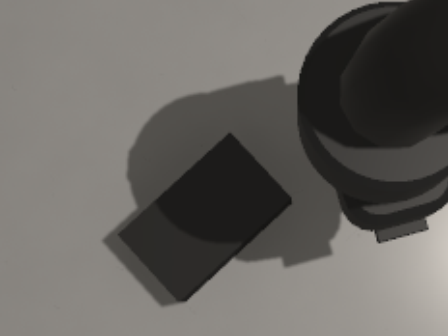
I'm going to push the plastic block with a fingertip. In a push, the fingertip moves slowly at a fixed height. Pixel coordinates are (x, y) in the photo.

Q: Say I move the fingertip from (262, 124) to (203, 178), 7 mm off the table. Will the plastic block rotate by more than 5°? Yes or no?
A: Yes
